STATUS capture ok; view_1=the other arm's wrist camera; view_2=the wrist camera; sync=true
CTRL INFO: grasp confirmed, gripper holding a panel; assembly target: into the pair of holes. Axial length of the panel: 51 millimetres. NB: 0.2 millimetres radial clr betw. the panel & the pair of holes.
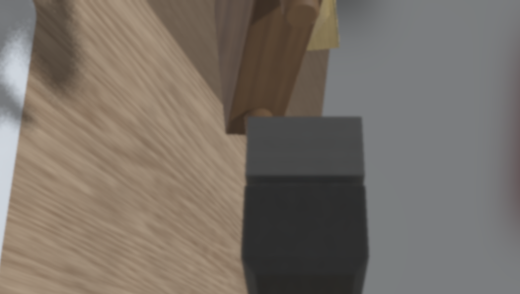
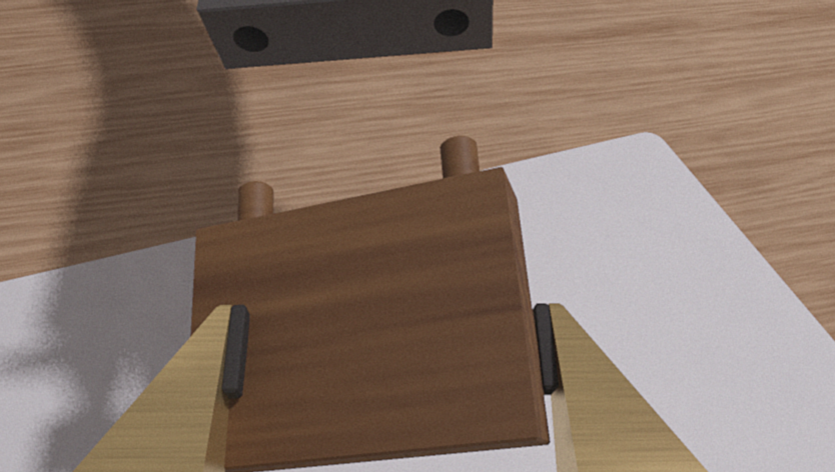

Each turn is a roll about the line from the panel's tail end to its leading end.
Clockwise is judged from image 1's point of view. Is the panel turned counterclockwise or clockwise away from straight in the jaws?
clockwise
